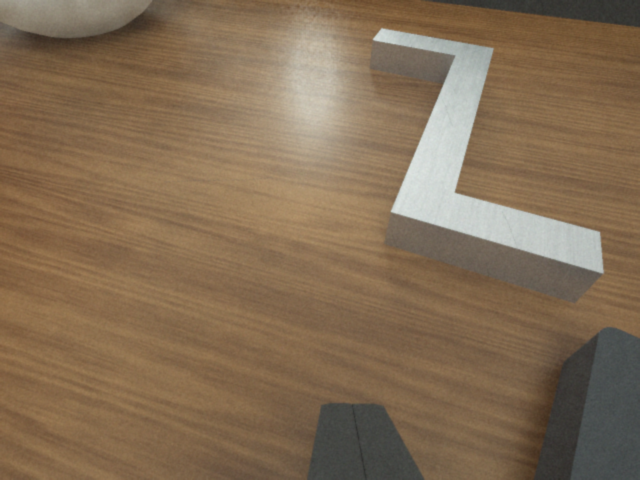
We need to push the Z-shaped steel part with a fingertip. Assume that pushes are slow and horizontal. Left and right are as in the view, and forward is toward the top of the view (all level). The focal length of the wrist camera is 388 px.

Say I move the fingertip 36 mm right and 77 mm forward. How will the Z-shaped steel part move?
It slides along with almost no turn.

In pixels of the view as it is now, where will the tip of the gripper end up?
(432, 203)
